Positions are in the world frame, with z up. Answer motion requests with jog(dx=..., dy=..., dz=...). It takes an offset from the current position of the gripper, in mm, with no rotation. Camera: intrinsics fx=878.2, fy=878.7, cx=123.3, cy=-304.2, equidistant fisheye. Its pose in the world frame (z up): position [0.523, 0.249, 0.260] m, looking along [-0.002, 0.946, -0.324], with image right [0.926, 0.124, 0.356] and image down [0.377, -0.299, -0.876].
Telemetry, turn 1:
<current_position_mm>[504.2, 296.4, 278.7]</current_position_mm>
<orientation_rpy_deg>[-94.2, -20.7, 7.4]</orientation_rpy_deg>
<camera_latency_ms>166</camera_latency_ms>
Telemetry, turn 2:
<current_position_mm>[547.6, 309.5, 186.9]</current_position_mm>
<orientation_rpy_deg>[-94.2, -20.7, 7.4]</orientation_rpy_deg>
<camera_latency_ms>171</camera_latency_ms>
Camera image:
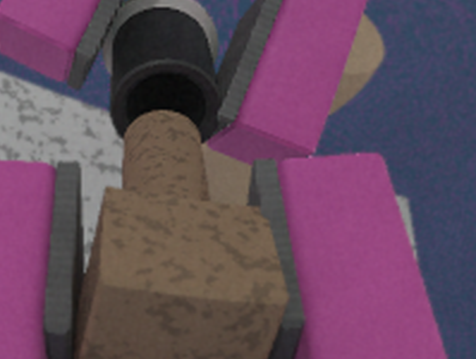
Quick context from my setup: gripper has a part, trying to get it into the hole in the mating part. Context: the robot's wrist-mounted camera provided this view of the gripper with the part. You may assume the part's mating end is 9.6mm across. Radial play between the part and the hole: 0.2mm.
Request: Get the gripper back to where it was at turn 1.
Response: jog(dx=-43.4, dy=-13.1, dz=91.8)
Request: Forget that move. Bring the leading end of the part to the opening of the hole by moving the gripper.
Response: jog(dx=-0.9, dy=3.2, dz=2.7)
